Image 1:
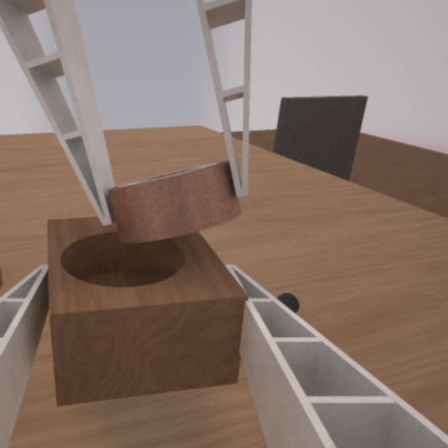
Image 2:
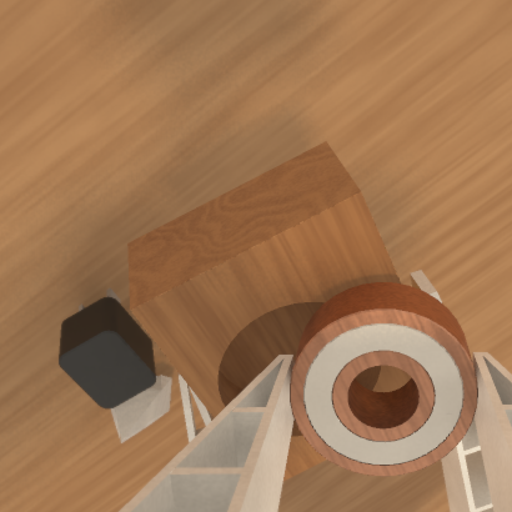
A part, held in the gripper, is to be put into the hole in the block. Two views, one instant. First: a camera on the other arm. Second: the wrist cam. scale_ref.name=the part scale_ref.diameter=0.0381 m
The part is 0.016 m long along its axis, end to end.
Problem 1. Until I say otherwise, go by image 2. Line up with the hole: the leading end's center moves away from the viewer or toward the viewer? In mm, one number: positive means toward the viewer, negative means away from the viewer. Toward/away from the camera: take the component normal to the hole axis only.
-1.1
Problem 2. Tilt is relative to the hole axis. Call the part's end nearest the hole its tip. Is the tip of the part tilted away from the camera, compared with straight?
Yes
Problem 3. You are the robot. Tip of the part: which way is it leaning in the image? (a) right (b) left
a
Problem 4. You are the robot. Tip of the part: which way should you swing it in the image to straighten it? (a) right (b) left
b
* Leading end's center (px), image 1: [179, 225]
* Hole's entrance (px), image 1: [122, 256]
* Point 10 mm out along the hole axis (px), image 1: [122, 226]
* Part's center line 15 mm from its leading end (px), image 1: [168, 178]
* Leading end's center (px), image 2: [382, 363]
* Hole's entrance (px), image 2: [302, 373]
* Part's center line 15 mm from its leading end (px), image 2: [383, 395]
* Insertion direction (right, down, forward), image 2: [-0.26, -0.56, 0.79]
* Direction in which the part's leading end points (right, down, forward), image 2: [0.03, -0.40, 0.92]
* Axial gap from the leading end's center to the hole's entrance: 9.3 mm
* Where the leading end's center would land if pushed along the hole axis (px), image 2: [371, 340]
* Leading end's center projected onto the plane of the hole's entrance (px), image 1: [178, 252]
